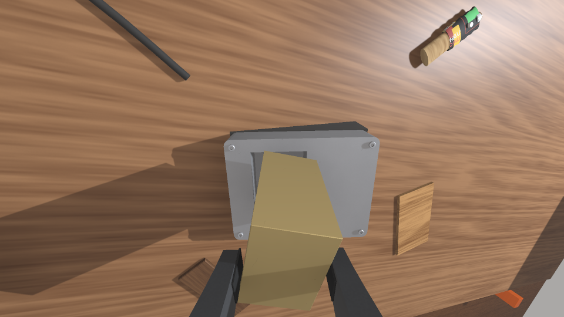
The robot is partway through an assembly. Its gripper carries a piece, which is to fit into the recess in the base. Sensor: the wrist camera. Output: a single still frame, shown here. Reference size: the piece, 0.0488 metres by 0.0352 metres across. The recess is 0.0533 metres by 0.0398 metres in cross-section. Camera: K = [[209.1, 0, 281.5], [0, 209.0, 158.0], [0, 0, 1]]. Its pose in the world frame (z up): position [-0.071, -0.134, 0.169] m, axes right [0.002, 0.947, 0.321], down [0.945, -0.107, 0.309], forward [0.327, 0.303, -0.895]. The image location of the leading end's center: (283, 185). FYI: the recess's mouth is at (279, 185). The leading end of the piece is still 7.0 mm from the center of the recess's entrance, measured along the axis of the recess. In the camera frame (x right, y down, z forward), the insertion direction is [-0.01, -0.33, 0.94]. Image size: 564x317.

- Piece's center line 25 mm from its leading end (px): (283, 209)
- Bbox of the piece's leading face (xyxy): [253, 150, 316, 215]
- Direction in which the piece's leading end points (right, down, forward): [0.00, -0.44, 0.90]
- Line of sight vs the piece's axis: 34°
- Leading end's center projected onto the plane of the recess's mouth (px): (283, 181)

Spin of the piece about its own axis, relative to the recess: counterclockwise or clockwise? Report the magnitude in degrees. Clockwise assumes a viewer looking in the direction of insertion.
13° clockwise

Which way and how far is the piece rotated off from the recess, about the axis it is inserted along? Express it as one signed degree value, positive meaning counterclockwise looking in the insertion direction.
-13°

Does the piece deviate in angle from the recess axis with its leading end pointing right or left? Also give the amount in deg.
1° right

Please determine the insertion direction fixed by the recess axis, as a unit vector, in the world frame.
[-0.01, 0.31, -0.95]

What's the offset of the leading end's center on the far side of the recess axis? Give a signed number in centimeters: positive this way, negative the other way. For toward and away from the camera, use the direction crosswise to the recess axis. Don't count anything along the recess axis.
-0.4

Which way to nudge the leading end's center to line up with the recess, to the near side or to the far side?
Far side

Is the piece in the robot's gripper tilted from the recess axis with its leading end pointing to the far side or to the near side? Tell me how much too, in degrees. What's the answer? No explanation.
7° to the near side

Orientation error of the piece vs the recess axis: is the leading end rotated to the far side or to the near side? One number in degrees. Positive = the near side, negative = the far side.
+7

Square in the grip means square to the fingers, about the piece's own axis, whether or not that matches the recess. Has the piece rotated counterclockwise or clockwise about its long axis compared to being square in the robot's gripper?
Clockwise

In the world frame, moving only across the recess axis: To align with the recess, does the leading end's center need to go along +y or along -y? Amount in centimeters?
0.3 cm -y

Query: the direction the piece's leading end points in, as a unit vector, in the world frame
[-0.13, 0.32, -0.94]

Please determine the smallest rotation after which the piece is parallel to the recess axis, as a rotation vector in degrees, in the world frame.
[0, -7, -2]

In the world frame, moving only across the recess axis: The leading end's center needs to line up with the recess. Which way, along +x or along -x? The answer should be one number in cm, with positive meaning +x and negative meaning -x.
+0.4
